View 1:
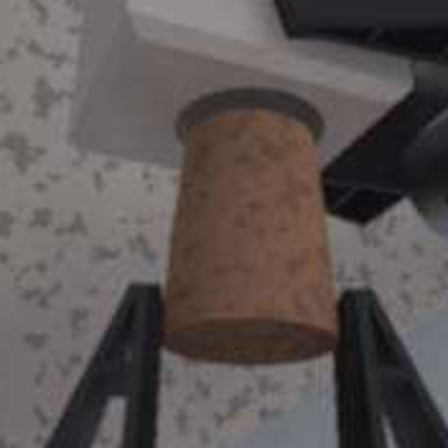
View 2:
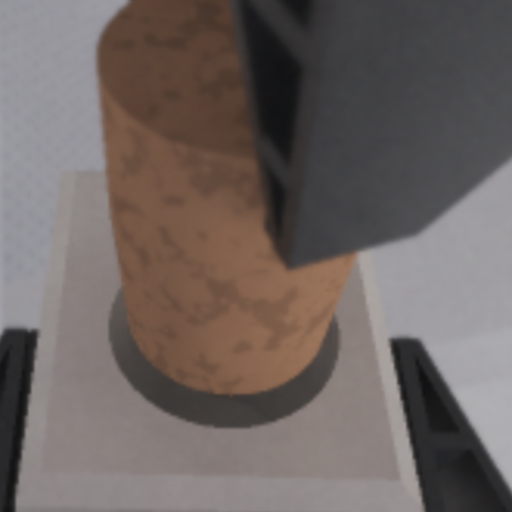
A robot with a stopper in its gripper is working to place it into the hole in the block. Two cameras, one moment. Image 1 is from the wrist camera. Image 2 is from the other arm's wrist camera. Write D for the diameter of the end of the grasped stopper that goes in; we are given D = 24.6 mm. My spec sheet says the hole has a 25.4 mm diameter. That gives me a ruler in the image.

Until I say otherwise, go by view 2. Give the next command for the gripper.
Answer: It's lined up and straight, so push it straight in.
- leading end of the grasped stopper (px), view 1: (249, 144)
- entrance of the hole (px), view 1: (249, 130)
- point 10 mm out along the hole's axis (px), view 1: (249, 183)
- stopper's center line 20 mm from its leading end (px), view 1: (249, 257)
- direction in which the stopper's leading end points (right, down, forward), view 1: [0.01, -0.88, 0.47]
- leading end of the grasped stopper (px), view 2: (226, 310)
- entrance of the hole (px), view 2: (223, 326)
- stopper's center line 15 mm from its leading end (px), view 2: (236, 212)
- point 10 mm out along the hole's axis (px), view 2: (230, 266)
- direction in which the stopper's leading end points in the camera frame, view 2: [-0.02, 0.73, 0.68]
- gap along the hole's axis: 2.8 mm
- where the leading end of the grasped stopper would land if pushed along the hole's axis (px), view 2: (224, 325)
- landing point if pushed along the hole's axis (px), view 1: (249, 130)
